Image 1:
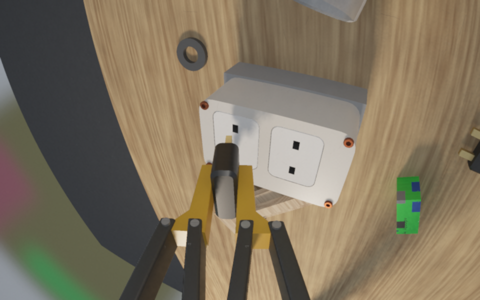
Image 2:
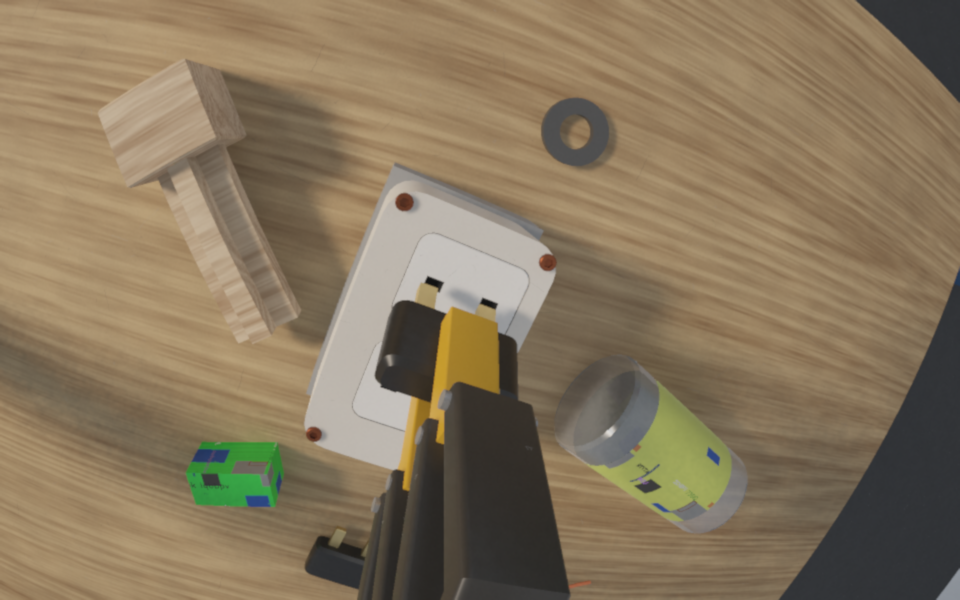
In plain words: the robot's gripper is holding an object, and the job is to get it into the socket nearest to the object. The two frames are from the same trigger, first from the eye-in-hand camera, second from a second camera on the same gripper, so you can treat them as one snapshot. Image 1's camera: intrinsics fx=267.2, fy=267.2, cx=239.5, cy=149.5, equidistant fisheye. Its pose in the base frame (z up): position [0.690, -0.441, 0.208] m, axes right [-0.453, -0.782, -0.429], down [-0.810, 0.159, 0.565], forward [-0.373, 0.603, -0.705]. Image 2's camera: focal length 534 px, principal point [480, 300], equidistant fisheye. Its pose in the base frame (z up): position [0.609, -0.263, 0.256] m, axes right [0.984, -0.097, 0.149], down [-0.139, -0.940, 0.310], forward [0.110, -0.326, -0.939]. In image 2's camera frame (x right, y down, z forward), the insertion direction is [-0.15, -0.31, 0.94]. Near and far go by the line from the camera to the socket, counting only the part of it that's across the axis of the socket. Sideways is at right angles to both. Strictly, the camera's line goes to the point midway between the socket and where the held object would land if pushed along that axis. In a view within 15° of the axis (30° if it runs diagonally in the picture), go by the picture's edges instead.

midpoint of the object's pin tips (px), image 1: [229, 151]
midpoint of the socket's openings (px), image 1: [235, 141]
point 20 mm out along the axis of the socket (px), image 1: [222, 157]
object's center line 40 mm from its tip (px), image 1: [225, 194]
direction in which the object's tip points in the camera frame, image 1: [0.03, -0.63, 0.77]
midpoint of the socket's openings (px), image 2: [461, 295]
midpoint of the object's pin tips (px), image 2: [456, 299]
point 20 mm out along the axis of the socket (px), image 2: [468, 313]
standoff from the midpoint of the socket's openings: 8.7 mm
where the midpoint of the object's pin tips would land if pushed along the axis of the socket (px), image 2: [454, 292]
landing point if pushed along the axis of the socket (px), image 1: [235, 144]
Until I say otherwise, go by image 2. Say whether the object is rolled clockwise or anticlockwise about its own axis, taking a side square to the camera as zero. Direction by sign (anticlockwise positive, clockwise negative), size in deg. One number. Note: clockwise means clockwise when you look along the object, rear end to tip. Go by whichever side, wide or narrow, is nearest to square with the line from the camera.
-18
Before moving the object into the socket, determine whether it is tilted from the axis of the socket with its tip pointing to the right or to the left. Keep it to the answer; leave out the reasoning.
right
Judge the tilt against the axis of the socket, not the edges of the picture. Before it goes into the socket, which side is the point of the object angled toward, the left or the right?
It's angled toward the right.
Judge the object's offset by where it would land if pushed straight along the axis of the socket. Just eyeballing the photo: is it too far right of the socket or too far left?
It's too far left.
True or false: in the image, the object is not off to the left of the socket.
False
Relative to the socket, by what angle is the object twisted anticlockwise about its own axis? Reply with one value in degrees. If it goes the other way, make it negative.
1
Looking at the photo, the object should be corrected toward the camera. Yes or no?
No
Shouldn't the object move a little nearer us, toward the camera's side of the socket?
No
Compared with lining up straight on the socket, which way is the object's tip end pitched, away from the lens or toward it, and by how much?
Toward the lens, 17°
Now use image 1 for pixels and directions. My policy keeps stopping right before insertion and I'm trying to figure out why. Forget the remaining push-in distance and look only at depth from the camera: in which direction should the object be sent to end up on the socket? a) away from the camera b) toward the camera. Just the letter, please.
b
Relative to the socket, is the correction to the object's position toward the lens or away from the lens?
Toward the lens
